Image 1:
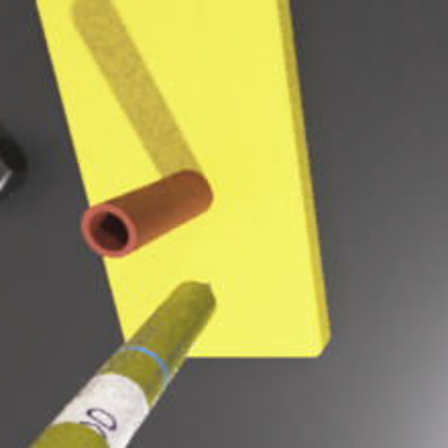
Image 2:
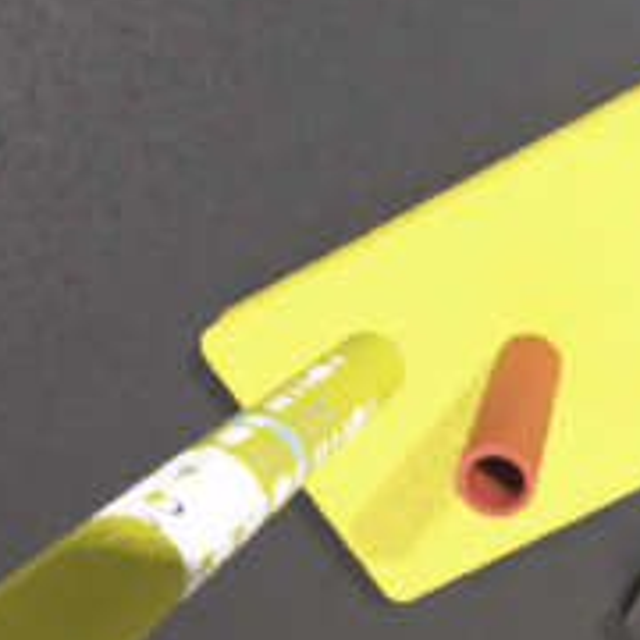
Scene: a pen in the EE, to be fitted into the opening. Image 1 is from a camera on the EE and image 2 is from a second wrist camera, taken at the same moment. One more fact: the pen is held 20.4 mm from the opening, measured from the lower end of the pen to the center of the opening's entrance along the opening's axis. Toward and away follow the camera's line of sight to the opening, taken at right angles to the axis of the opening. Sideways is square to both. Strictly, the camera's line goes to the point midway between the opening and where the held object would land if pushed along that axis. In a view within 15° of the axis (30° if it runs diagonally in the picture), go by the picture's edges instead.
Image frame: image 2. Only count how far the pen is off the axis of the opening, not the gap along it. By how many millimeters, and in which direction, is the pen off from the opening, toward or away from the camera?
24 mm toward the camera
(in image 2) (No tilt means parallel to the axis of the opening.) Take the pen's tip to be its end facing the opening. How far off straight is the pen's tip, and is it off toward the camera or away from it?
4.8°, away from the camera
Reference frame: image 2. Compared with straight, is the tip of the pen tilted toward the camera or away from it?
The tip is tilted 4.8° away from the camera.
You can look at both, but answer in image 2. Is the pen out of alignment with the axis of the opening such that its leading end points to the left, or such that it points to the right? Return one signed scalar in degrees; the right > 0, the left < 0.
6.1
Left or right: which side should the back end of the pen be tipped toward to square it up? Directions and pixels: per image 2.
Right
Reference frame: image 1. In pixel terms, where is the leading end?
(209, 283)
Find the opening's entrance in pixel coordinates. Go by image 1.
(109, 231)
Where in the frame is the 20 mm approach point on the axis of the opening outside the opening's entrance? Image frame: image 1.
(67, 251)
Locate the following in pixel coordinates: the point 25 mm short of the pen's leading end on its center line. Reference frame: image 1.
(181, 318)
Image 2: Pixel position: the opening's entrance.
(495, 483)
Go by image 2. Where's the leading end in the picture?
(399, 342)
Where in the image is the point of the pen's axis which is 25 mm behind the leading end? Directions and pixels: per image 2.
(344, 387)
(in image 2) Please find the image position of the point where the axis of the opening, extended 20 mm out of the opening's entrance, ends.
(479, 540)
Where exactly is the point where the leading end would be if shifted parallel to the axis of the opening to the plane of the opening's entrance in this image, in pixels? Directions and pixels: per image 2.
(424, 296)
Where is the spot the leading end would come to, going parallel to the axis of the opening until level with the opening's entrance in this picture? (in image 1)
(238, 261)
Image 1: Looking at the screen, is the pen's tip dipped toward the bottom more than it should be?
No
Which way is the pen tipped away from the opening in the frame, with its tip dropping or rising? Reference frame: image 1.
rising
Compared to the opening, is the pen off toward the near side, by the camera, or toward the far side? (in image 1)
Toward the near side, 24 mm.
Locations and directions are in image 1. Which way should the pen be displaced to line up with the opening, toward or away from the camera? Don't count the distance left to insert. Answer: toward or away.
away
